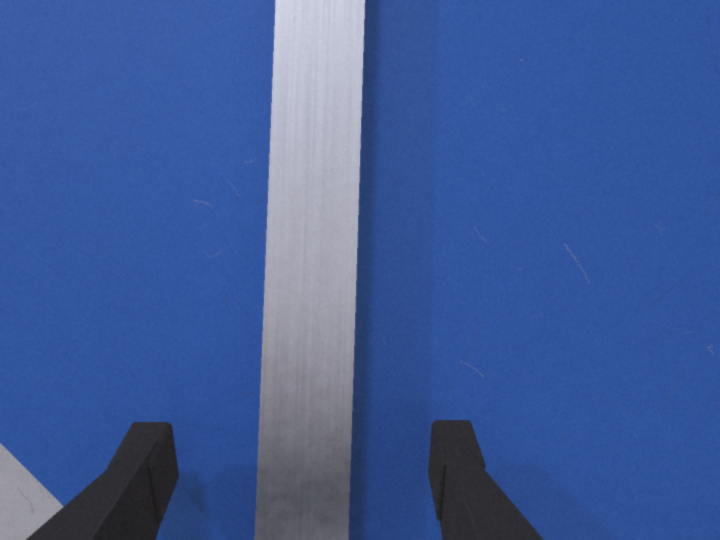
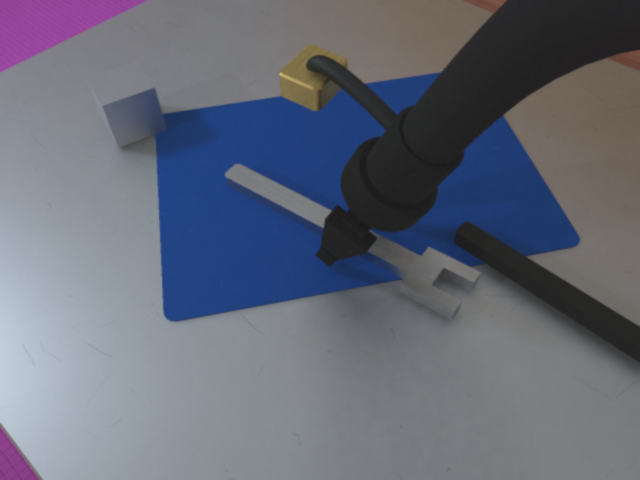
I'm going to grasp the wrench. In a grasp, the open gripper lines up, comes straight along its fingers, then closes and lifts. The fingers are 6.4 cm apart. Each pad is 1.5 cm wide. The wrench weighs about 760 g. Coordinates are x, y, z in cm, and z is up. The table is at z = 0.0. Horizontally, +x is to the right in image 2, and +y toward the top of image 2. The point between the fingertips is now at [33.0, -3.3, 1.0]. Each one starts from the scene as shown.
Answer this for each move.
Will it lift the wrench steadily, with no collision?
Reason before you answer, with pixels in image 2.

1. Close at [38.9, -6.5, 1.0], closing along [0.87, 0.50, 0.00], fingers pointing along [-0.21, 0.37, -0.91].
Open fingertips: [381, 271] and [438, 243]
Their height above the table: 1.0 cm
Way in: clear.
The fingers overlap it by 0.7 cm from their tips.
They meet a corner or a slope.
That's too steep for friction to hold.
Answer: No

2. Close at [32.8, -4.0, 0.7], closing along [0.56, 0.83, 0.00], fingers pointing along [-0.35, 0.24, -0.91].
Open fingertips: [325, 261] and [361, 217]
Their height above the table: 0.7 cm
Way in: clear.
The fingers overlap it by 1.0 cm from their tips.
Width at the pads: 2.3 cm
Once gripped, the pads press on it head-on.
Weight: about 760 g
Center of mass: [348, 234]
The pads can hold that.
Answer: Yes
